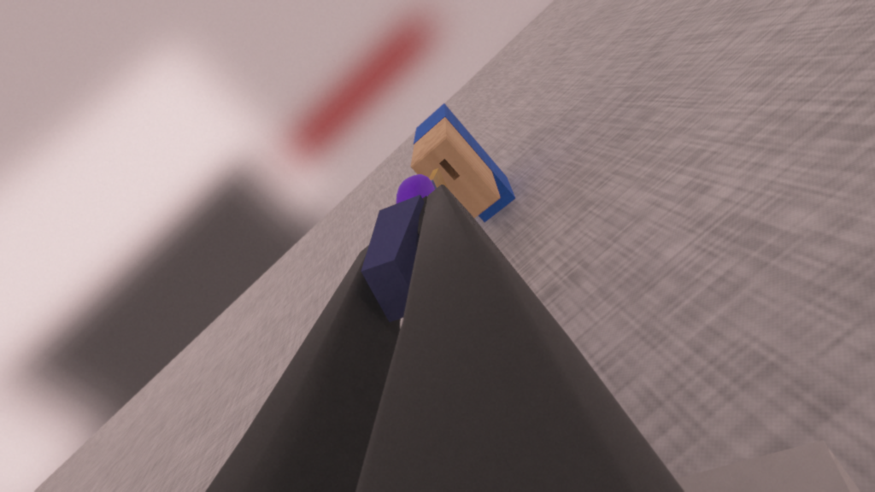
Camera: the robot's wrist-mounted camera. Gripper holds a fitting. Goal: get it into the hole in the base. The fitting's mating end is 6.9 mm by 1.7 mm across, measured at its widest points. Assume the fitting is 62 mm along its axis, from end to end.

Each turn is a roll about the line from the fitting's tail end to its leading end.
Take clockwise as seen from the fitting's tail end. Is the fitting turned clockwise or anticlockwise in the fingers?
Clockwise
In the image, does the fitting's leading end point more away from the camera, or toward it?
Away
